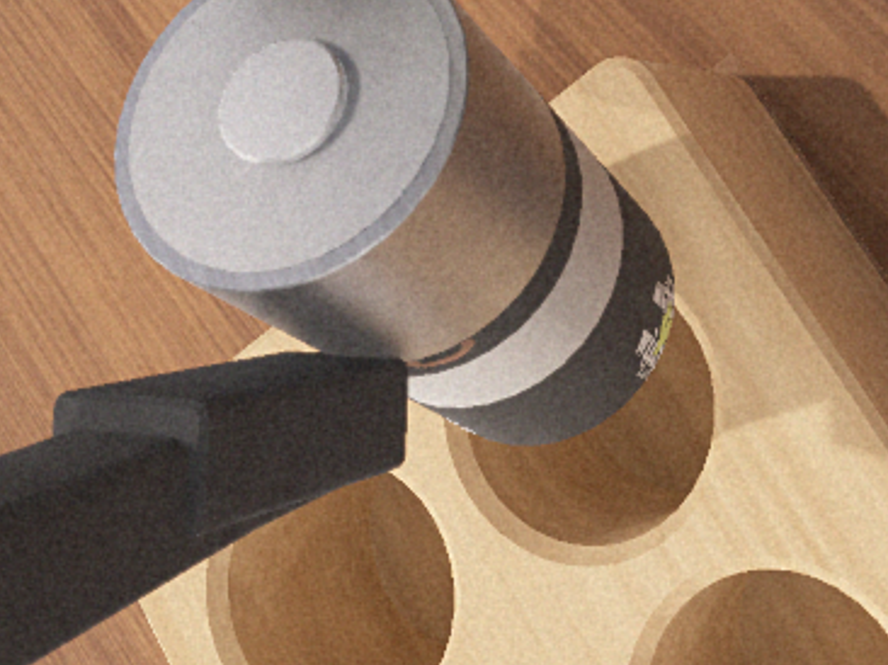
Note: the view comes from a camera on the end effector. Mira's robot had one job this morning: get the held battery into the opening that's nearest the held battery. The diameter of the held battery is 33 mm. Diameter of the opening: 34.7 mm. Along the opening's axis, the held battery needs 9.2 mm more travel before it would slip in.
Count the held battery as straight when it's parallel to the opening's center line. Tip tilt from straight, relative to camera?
10° away from the camera.
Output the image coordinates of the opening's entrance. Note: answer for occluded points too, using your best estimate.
(579, 406)
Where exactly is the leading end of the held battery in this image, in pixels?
(543, 307)
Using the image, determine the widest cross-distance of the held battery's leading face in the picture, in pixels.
282 px
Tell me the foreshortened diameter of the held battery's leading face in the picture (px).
243 px
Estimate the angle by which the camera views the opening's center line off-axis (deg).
27 degrees
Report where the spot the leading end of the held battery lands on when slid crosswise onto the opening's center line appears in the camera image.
(545, 418)
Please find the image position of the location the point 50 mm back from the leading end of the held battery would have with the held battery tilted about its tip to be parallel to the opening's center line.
(285, 354)
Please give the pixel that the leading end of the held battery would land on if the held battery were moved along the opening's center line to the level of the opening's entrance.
(577, 300)
